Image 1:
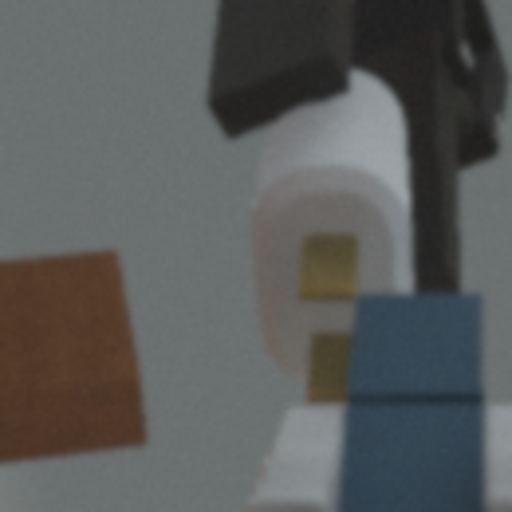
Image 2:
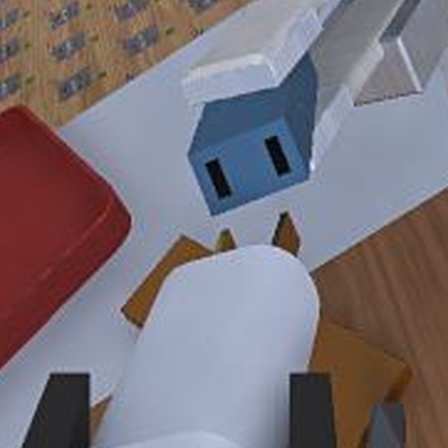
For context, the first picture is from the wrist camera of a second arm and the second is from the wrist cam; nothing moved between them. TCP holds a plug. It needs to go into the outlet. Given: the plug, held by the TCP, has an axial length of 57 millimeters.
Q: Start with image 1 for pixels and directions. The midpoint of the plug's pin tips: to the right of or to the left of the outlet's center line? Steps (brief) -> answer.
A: Tip at (331, 349), outlet at (422, 374)
Gap along the axis ≈ 5.7 mm
Pushed straight in, it lands at (328, 380)
Its miss has a component of 93.6 px to the left
Scale that way ≈ 9.25 px/mm
Offset = 93.6 / 9.25 = 10.1 mm
So: left

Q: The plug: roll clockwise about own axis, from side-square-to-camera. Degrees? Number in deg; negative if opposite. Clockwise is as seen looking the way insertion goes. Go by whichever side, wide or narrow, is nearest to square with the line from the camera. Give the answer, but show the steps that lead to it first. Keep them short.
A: Across its tip, its midline runs from (303, 349) to (359, 348)
Square to the camera, that would run from (303, 347) to (359, 350)
So it's rolled about 6° clockwise
So: 6

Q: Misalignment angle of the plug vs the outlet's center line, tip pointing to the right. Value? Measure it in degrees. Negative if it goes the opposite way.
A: 2

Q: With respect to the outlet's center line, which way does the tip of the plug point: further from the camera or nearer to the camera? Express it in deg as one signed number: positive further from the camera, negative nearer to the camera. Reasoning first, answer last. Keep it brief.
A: Tip at (331, 349)
50 mm back along its center line: (338, 183)
If it were straight, that would be at (355, 126)
The difference has a component of 56.2 px further from the camera
At about 6.52 px/mm, that's 56.2 / 6.52 = 8.6 mm
Its tail end leans asin(8.6 / 50) = 10° that way, so its tip points nearer to the camera
So: -10

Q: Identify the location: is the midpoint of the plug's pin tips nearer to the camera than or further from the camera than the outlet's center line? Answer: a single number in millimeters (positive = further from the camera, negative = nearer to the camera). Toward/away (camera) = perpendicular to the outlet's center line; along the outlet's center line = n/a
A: 1.9

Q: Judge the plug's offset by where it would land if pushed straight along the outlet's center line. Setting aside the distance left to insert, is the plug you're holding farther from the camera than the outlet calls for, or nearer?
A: Farther

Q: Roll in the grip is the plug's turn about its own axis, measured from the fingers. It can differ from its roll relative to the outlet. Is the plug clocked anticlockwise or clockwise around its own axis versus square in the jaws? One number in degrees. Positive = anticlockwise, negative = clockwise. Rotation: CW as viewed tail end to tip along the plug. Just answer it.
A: 24
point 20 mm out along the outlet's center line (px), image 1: (425, 269)
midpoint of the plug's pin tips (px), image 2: (261, 234)
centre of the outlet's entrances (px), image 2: (247, 167)
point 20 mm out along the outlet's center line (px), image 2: (235, 224)
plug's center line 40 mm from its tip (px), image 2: (201, 412)
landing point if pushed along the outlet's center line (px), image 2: (264, 217)
